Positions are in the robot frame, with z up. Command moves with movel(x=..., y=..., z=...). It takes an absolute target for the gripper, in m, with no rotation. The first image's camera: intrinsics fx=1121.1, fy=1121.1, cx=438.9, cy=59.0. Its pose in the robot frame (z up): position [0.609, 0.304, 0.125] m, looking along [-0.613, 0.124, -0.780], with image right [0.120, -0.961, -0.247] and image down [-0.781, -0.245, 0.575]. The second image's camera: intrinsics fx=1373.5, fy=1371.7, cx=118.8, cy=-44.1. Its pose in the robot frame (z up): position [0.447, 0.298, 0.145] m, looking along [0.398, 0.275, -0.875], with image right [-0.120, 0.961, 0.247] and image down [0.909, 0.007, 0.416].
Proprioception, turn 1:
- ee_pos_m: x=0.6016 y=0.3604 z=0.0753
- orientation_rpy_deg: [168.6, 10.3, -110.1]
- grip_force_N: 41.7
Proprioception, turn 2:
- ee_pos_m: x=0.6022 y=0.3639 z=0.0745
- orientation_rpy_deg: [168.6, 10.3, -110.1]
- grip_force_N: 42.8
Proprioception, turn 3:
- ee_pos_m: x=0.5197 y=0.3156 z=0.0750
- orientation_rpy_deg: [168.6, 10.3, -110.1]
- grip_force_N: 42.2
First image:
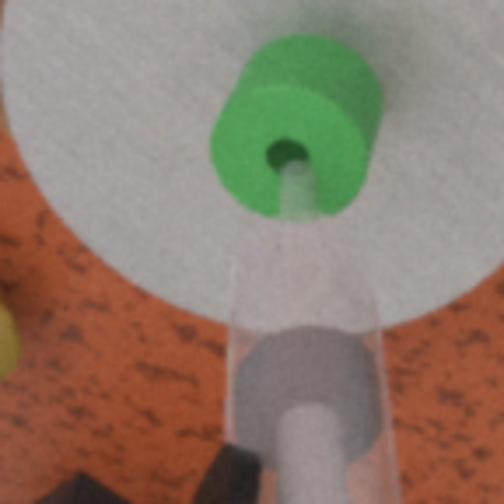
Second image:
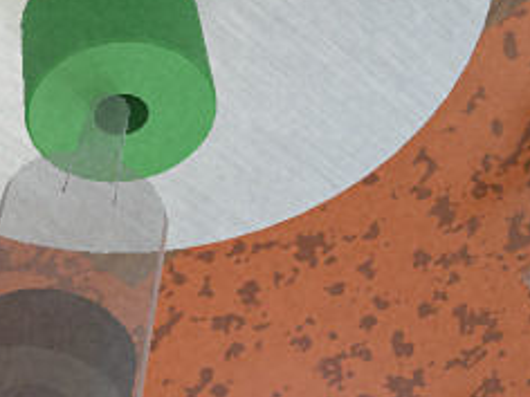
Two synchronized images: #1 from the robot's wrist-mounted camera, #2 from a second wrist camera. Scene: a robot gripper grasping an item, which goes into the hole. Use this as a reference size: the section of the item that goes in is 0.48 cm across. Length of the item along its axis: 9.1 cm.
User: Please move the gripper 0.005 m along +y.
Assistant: movel(x=0.5197, y=0.3206, z=0.0750)
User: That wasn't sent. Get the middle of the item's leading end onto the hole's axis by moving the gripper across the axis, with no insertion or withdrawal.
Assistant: movel(x=0.5210, y=0.3171, z=0.0750)
